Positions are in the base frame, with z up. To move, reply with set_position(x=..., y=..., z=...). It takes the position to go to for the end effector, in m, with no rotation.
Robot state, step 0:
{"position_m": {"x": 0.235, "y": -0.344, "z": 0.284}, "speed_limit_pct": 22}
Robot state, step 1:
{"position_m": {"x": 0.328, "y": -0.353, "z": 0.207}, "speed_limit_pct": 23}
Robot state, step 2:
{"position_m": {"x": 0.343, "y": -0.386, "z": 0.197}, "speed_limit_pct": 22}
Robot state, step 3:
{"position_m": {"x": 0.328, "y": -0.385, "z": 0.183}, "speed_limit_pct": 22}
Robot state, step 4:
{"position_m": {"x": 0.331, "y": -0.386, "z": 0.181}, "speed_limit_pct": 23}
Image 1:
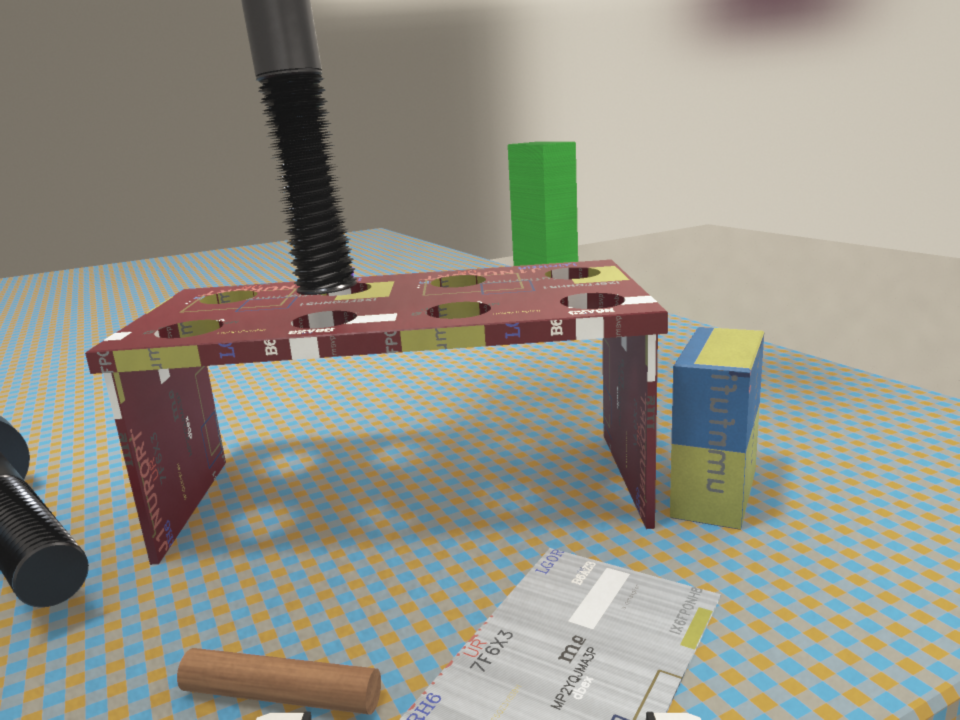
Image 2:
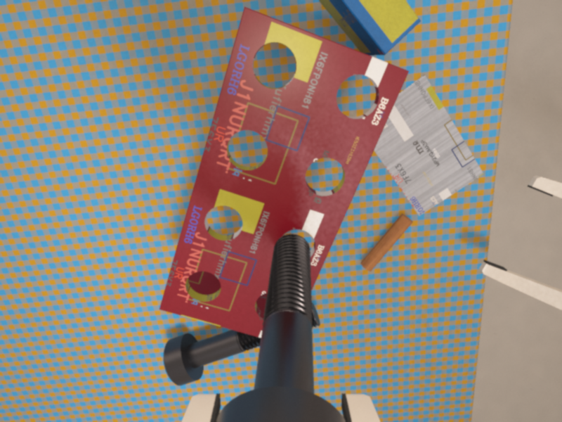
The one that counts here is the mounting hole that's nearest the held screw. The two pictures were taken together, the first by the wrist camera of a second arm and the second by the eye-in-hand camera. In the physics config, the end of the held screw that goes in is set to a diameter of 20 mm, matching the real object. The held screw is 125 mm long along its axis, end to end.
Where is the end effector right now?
{"x": 0.331, "y": -0.386, "z": 0.181}
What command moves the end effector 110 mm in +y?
set_position(x=0.331, y=-0.276, z=0.181)
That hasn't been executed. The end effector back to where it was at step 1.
set_position(x=0.328, y=-0.353, z=0.207)
